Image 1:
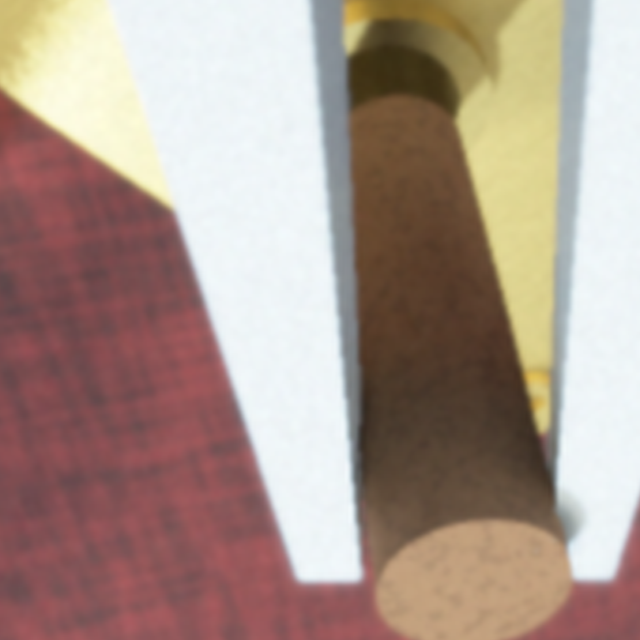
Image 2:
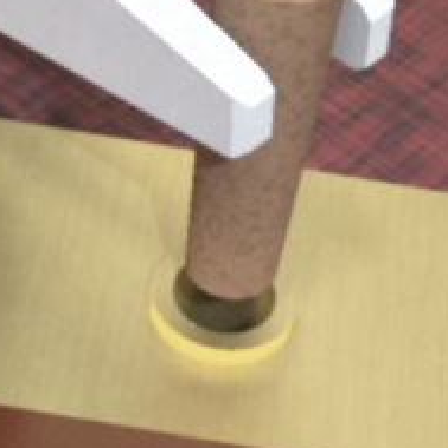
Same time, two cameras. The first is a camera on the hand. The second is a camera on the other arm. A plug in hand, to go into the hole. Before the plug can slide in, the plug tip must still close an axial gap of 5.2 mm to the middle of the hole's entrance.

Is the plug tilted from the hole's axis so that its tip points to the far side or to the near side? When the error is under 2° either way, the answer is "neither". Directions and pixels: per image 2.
neither
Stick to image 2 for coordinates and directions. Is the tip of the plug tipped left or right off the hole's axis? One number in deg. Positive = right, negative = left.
1
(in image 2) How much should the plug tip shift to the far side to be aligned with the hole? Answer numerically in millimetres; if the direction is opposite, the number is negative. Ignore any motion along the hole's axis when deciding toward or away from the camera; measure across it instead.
0
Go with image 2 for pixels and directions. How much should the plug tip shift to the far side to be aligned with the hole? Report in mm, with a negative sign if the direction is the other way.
0
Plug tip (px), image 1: [394, 152]
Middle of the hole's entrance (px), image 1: [383, 109]
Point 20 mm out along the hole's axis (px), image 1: [420, 286]
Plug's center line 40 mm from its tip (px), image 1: [468, 548]
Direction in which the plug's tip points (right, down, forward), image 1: [-0.13, -0.76, 0.63]
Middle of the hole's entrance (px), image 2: [224, 293]
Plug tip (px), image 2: [231, 263]
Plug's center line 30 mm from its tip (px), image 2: [265, 64]
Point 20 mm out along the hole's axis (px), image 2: [249, 173]
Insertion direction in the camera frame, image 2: [-0.08, 0.58, 0.81]
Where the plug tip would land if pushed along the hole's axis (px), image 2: [225, 292]
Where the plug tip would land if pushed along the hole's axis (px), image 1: [385, 109]
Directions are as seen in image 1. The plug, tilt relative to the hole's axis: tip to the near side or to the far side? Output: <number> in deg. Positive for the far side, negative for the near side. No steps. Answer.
1
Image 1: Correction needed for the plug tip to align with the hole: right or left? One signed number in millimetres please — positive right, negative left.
0
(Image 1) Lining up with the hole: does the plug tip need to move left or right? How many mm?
0 mm
